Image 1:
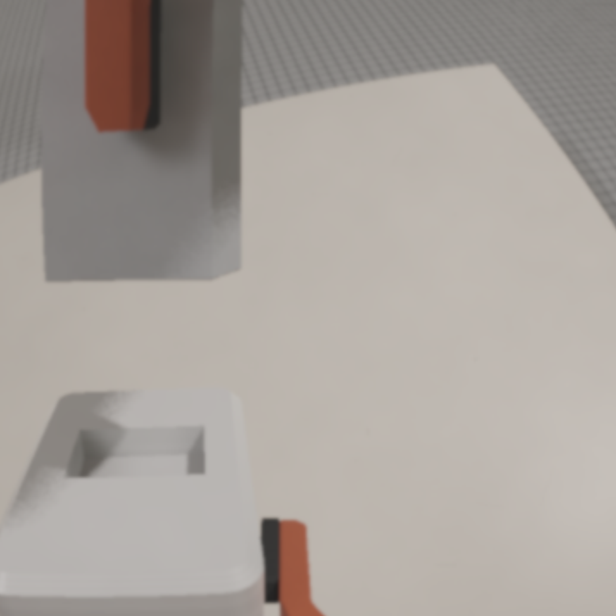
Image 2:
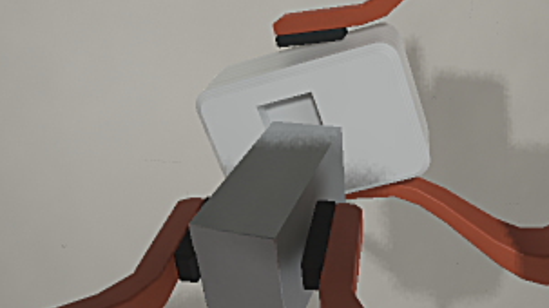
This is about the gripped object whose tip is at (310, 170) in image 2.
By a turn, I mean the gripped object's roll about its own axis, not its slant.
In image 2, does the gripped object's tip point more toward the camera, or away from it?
away
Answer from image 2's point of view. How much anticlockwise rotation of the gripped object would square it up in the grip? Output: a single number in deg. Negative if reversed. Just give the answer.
-0.2
